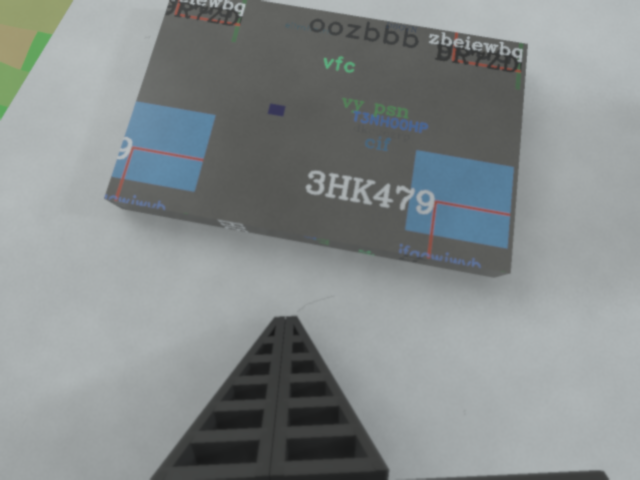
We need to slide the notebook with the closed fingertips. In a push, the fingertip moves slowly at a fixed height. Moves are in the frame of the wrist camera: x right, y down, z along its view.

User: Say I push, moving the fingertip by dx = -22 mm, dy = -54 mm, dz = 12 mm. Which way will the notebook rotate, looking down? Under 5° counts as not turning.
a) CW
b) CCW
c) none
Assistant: a
